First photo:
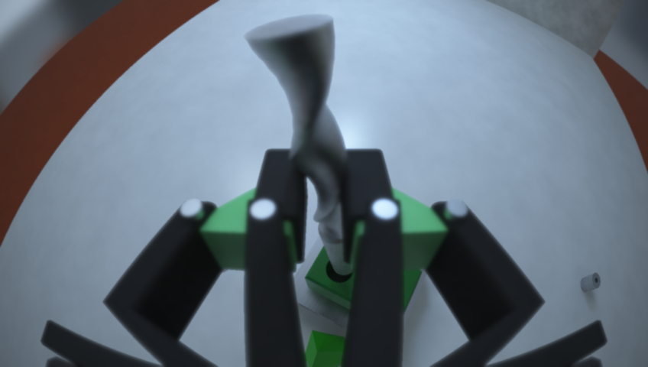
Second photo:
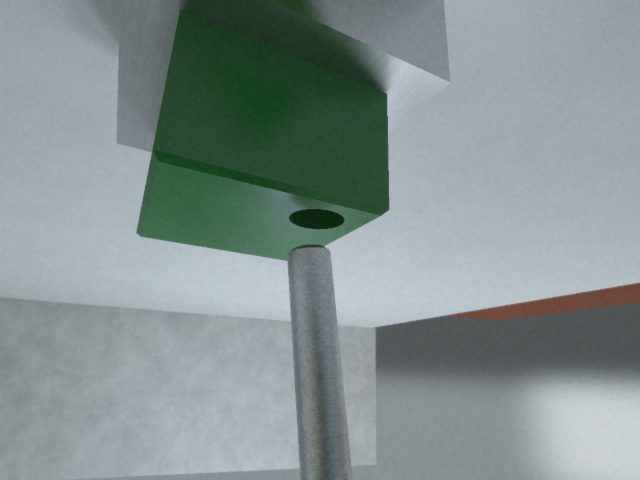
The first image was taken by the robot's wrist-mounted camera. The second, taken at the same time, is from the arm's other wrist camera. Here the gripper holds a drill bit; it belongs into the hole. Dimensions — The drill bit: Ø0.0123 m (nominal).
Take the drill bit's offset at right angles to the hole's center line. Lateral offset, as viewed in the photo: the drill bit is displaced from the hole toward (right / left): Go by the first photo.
Right

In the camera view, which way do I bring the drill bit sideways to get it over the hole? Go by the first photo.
To the left

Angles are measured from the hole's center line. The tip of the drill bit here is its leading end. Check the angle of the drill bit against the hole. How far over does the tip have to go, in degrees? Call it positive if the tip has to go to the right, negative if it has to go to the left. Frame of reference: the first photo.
-7°

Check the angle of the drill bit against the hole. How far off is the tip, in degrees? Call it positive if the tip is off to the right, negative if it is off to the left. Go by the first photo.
+7°

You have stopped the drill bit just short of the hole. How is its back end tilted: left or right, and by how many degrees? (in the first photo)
Left, 7°
